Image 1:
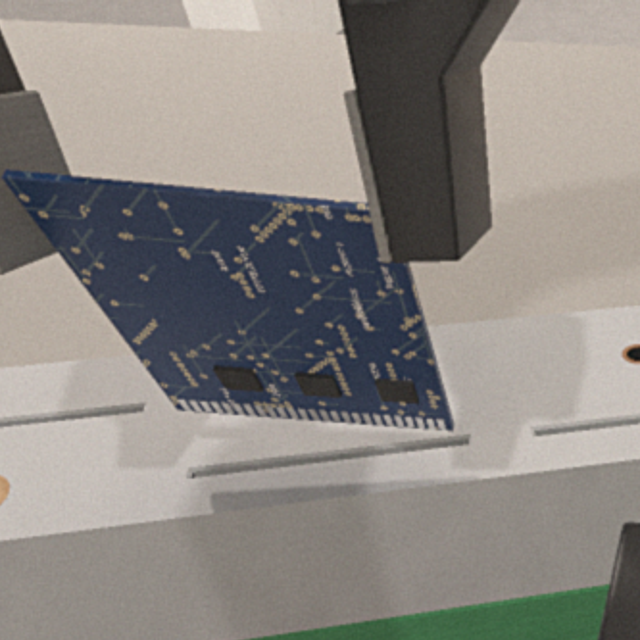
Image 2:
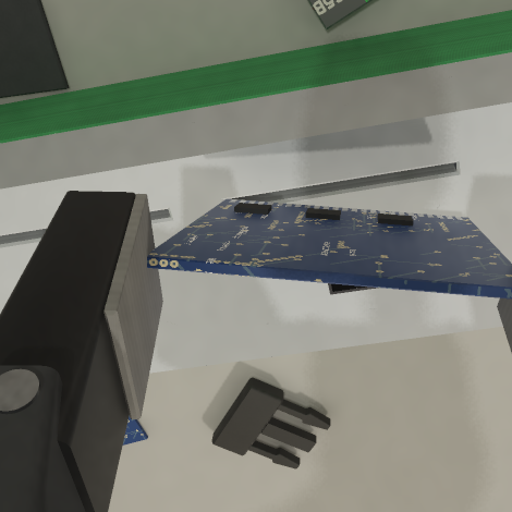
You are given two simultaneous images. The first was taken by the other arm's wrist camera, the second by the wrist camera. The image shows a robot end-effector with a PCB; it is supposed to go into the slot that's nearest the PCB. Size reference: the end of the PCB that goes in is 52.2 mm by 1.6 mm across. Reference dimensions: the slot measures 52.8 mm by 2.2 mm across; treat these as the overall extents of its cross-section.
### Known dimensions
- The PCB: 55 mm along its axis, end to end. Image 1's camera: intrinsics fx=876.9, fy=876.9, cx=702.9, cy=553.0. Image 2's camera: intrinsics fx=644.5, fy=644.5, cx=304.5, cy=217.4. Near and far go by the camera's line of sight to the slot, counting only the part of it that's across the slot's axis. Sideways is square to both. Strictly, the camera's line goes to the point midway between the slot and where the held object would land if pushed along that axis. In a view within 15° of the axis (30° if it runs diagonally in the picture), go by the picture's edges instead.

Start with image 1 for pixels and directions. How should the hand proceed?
Swing the PCB's tail end 5° right and 18° away from the camera, pivoting on its leading end. Twist it 13° counterclockwise, as seen from its tail end. Shift the PCB 2.6 mm towards the camera. Then slide it straight in.
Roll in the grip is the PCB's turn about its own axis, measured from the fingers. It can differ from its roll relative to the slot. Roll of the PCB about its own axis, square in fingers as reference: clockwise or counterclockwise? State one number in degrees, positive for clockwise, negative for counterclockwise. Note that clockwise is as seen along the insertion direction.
+2
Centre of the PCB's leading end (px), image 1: (318, 418)
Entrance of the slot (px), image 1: (333, 455)
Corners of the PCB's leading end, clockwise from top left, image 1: (183, 404), (451, 424), (450, 431), (181, 411)
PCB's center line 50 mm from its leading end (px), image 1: (214, 218)
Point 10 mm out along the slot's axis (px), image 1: (318, 415)
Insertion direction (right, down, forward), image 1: [-0.02, 0.70, 0.71]
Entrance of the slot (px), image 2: (338, 187)
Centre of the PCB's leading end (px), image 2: (345, 211)
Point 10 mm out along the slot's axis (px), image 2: (339, 207)
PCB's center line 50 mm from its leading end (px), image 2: (336, 269)
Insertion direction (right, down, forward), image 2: [0.03, -0.47, 0.88]
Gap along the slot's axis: 7.6 mm
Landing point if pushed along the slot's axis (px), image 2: (344, 195)
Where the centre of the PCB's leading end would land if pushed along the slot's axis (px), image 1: (329, 448)
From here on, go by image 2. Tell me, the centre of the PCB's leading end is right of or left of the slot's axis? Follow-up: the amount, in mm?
Right, 1.2 mm
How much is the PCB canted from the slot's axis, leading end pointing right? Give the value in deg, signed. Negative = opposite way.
+2
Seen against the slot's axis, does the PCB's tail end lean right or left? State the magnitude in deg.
Left, 2°
